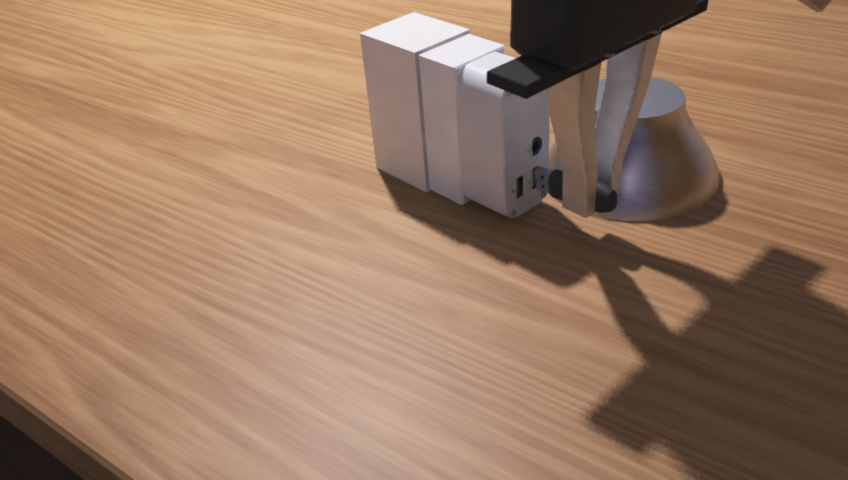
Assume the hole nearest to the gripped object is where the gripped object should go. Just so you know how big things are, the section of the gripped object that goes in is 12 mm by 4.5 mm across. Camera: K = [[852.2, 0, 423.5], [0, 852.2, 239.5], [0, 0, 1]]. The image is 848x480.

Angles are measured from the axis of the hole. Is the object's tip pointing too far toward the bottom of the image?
Yes
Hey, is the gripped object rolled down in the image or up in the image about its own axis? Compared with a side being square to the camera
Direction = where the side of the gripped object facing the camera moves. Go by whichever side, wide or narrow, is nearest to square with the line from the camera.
Down
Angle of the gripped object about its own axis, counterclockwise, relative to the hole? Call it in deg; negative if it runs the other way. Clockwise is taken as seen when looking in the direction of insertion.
-1
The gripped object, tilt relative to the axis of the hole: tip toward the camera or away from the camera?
Away
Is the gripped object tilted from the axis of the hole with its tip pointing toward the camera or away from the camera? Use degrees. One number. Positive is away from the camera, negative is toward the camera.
5
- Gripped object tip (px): (537,177)
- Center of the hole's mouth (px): (535,177)
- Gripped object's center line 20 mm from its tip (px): (566,186)
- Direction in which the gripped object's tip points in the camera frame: [-0.64, -0.28, 0.71]
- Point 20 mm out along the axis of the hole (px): (564,190)
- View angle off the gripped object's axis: 50 degrees
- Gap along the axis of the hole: 1 mm
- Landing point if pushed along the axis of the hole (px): (536,177)
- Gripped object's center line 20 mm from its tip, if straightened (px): (567,190)
